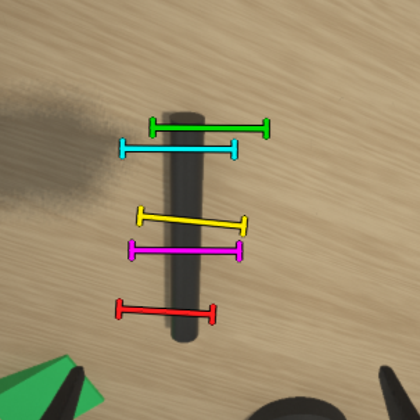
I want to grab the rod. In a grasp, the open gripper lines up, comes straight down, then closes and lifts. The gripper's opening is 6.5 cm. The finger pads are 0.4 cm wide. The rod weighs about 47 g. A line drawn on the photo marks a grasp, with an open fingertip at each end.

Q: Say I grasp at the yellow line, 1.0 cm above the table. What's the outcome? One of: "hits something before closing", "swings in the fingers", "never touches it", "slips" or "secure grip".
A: secure grip
